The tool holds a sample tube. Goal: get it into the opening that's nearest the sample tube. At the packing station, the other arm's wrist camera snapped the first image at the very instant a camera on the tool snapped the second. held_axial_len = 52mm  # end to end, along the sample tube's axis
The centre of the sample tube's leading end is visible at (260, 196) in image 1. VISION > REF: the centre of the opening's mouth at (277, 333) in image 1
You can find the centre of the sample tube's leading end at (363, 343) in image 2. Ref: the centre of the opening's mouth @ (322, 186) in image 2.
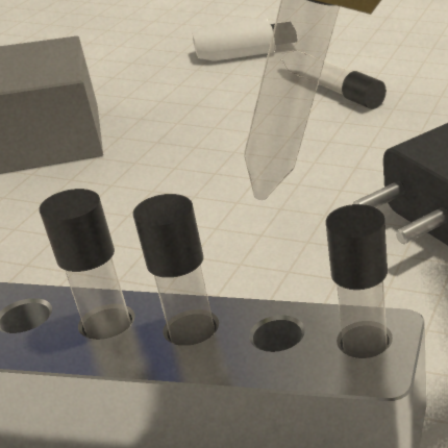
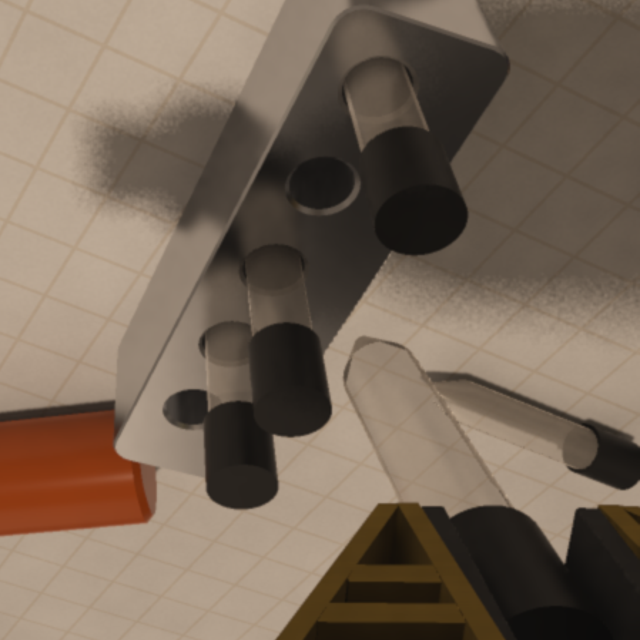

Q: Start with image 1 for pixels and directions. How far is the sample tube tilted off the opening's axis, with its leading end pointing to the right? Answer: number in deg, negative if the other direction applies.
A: -19

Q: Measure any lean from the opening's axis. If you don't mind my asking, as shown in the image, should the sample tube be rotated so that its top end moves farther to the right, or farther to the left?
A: Its top end should move 19° farther to the left.

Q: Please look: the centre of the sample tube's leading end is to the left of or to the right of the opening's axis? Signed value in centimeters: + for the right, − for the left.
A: 0.08

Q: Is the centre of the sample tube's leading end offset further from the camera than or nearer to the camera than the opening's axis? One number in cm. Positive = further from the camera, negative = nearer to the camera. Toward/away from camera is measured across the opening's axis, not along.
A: -0.07

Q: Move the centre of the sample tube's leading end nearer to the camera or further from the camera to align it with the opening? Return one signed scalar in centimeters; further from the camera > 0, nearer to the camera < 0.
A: 0.07
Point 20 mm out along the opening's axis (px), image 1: (264, 255)
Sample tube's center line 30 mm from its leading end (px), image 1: (298, 49)
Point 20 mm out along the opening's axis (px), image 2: (341, 275)
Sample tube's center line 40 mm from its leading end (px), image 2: (482, 555)
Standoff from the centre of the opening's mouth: 3.37 cm
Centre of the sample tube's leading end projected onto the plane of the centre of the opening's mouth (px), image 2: (327, 182)
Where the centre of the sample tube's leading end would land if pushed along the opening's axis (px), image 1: (281, 334)

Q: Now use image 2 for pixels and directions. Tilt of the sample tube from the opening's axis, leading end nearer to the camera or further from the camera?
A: Further
